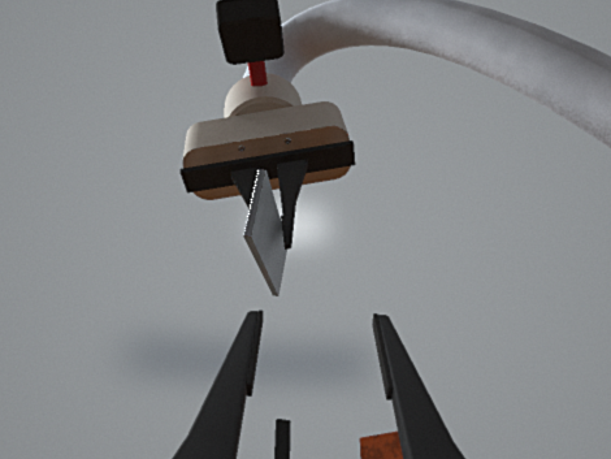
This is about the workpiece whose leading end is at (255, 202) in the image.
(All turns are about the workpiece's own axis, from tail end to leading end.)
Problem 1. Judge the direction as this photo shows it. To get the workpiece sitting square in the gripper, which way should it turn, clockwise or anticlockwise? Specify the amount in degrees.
anticlockwise, 18°
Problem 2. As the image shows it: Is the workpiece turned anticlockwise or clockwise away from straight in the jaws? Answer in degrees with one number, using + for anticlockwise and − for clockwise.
-18
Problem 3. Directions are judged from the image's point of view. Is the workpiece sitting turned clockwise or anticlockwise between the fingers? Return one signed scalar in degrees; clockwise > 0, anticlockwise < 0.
+18
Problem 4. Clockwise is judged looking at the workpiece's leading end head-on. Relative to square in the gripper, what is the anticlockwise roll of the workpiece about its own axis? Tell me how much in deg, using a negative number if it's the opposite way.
-18
